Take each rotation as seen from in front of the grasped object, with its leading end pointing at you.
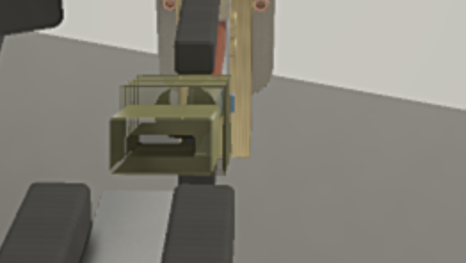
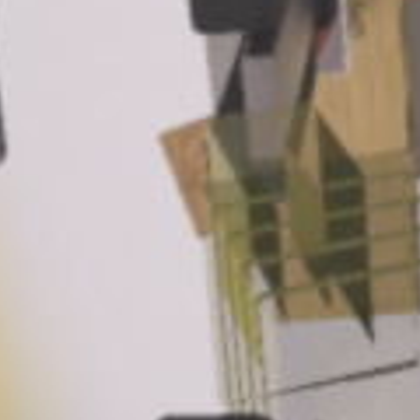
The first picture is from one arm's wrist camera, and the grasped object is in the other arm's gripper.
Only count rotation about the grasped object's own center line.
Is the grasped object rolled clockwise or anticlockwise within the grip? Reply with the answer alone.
Anticlockwise
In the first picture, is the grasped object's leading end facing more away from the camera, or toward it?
Toward
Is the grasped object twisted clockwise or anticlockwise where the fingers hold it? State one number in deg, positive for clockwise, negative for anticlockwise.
-2
